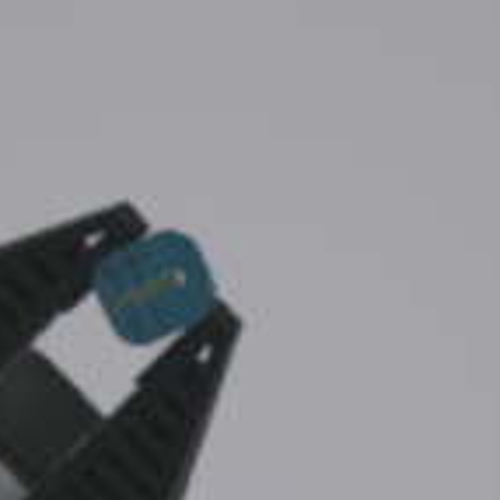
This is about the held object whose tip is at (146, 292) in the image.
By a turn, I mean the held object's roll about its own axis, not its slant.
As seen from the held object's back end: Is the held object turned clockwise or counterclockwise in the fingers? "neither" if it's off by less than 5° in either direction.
counterclockwise
